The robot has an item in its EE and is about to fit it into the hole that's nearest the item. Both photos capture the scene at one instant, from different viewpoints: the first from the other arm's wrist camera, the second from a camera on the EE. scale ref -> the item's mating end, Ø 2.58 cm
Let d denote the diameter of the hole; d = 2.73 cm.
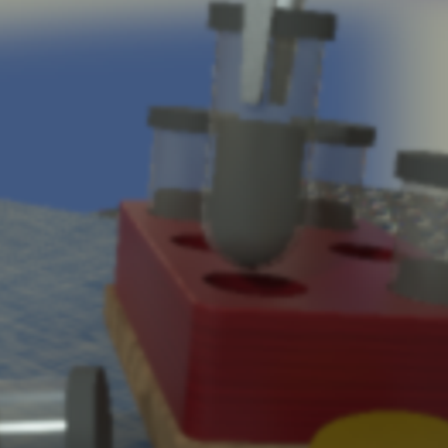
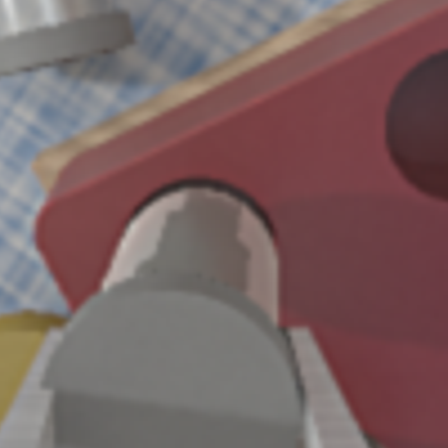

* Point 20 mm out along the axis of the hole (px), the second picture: (197,292)
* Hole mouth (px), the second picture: (199,253)
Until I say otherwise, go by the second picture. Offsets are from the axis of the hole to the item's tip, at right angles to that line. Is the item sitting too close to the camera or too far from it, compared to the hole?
Too close
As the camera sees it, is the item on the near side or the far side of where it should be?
the near side
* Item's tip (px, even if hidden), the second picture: (201,246)
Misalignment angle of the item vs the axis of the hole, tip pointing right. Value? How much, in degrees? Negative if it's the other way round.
3
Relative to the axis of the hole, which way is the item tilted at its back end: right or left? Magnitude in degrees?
Left, 3°
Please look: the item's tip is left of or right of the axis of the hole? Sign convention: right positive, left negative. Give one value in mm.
0.3
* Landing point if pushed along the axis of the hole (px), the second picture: (202,239)
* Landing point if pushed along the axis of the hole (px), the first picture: (246,281)
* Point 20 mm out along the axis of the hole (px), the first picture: (264,206)
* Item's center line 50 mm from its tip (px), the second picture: (178,363)
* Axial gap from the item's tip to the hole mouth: 3.9 mm
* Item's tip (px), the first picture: (248,266)
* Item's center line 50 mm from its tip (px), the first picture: (267,69)
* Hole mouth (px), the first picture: (255,283)
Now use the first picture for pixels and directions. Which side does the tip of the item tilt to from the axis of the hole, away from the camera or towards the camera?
Away
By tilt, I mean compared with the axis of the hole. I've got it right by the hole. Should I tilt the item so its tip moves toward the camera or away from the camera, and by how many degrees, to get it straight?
Tip toward the camera, 2°
